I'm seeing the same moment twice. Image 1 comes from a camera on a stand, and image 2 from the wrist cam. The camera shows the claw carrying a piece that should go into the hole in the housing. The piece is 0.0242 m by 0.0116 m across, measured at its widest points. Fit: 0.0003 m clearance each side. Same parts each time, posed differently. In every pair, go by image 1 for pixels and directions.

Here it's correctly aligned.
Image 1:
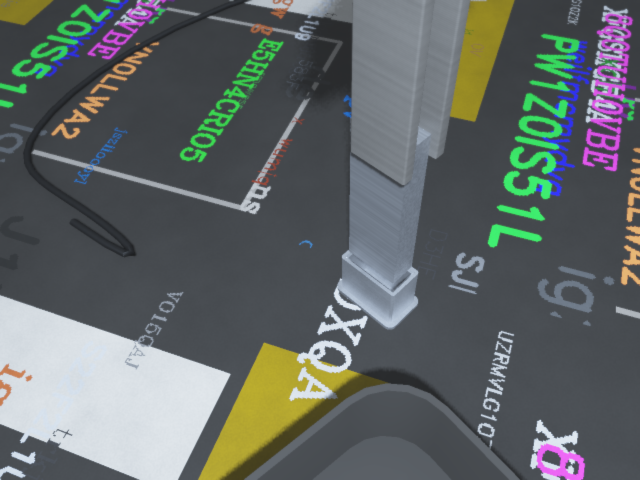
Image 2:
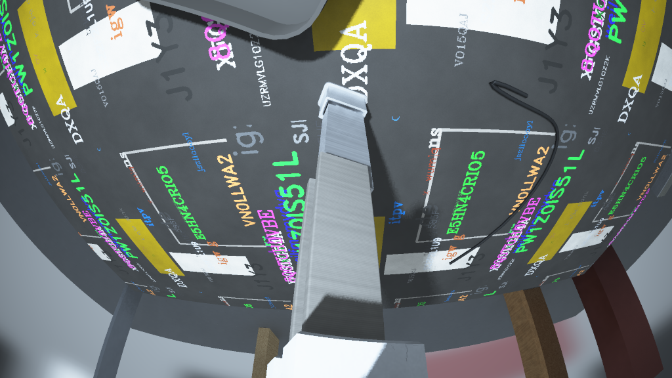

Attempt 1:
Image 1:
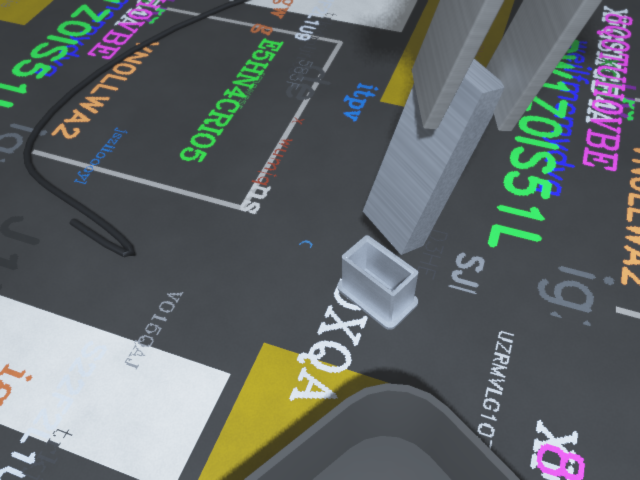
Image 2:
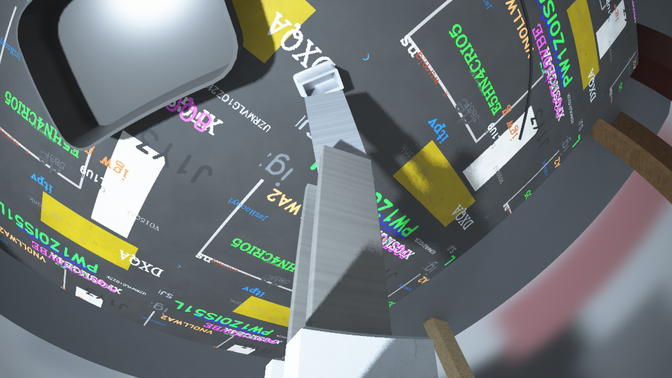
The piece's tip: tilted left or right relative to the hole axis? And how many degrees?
14° left
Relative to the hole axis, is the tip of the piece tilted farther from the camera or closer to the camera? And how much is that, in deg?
7° closer
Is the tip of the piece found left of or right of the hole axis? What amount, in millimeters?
3.9 mm right
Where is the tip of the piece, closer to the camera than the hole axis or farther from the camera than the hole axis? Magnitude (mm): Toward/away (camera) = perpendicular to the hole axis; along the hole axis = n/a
1.1 mm closer
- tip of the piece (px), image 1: [392, 228]
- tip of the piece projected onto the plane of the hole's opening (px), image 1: [388, 267]

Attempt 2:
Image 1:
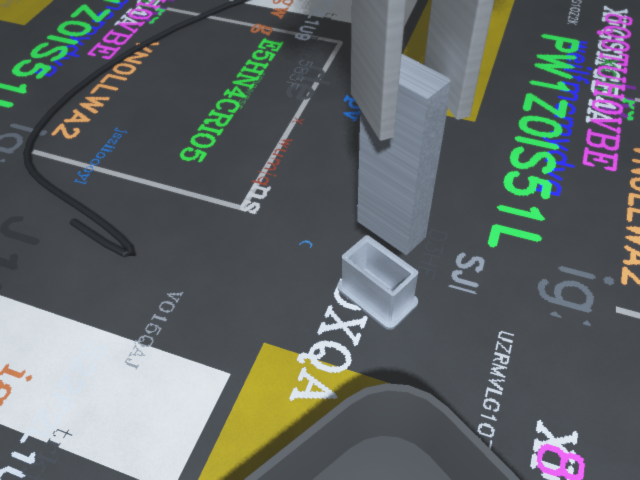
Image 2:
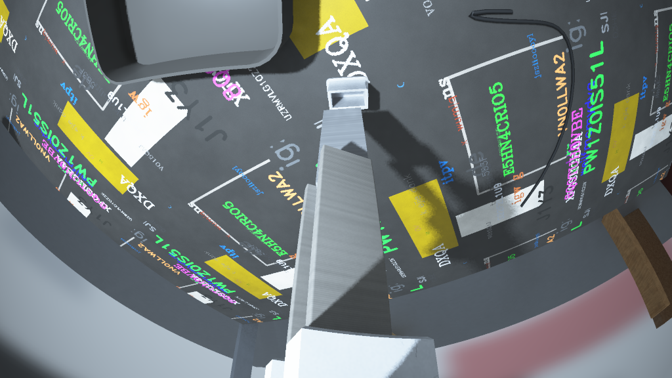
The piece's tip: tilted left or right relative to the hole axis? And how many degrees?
0°
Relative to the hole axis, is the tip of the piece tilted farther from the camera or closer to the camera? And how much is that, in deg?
0°
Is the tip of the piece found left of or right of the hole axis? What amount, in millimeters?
3.4 mm right
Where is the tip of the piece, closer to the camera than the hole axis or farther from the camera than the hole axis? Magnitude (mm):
2.6 mm closer
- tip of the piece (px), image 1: [391, 229]
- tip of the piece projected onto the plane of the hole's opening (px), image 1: [387, 270]

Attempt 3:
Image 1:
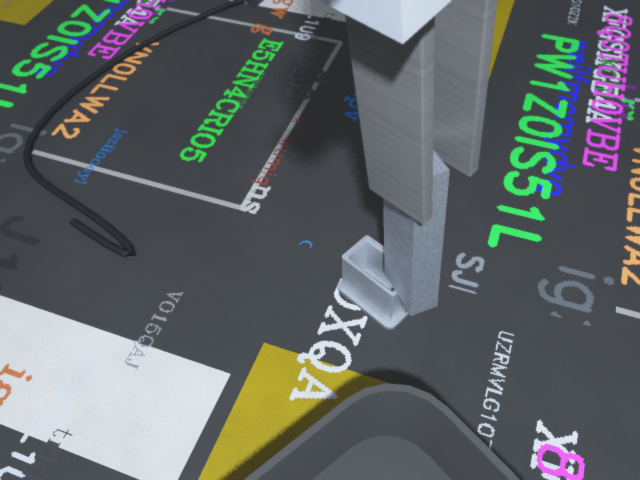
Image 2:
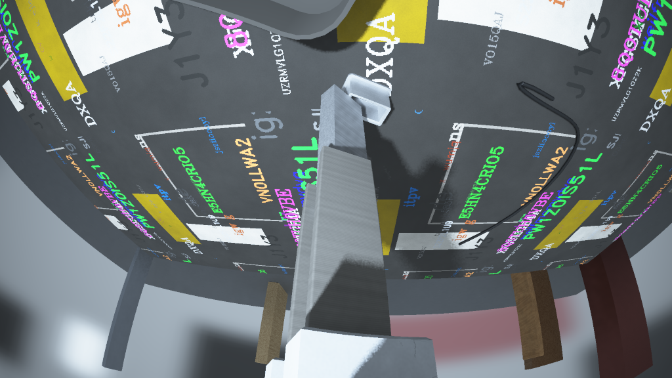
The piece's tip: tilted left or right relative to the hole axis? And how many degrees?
4° right
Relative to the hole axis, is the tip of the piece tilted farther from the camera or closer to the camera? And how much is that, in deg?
2° closer
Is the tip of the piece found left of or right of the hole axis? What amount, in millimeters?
13.5 mm right
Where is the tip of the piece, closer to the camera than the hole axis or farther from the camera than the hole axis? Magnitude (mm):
11.0 mm closer
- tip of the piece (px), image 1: [410, 288]
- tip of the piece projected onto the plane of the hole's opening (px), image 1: [409, 290]

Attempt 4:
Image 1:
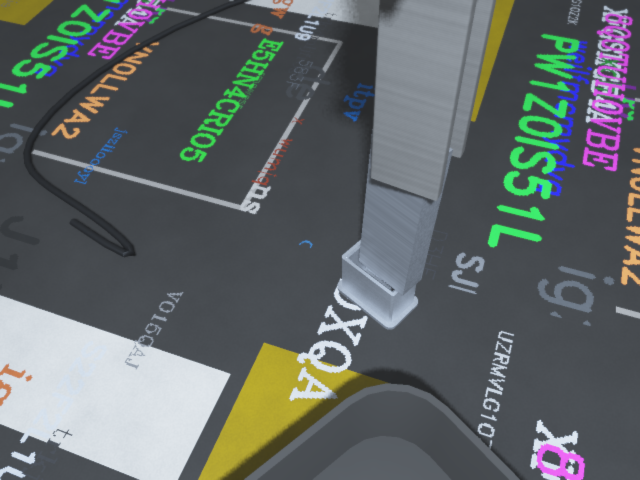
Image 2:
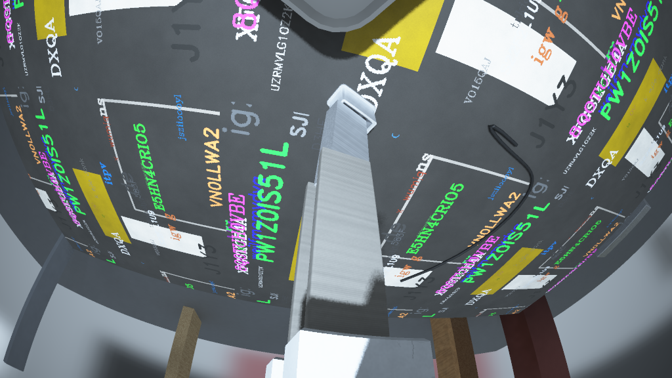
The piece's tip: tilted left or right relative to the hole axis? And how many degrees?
2° left
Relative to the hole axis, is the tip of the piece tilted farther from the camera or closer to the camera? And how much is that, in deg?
1° closer
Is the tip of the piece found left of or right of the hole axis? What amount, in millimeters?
4.4 mm right
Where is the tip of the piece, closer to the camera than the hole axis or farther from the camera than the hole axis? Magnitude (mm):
3.4 mm closer
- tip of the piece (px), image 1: [389, 270]
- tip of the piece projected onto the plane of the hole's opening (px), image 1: [389, 271]

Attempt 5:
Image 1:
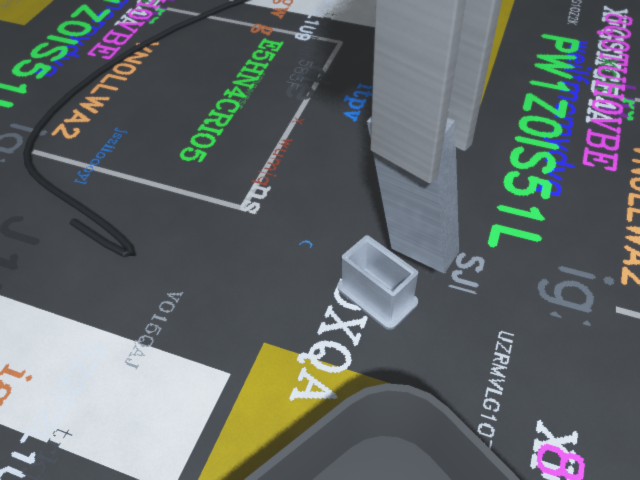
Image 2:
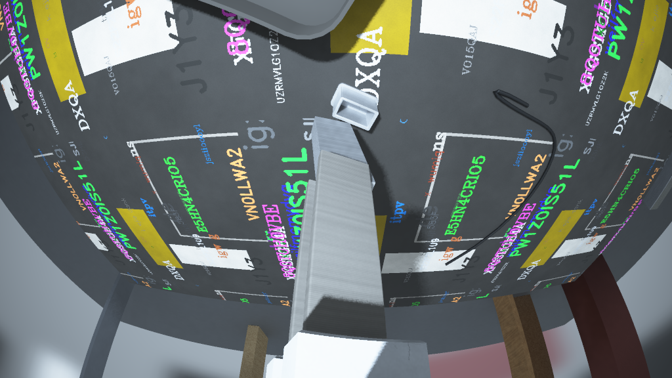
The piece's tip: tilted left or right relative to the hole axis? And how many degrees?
9° right
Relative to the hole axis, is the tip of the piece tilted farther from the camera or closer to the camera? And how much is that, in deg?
5° farther
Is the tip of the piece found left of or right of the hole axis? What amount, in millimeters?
17.6 mm right
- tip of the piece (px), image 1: [424, 250]
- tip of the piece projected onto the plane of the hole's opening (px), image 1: [421, 268]
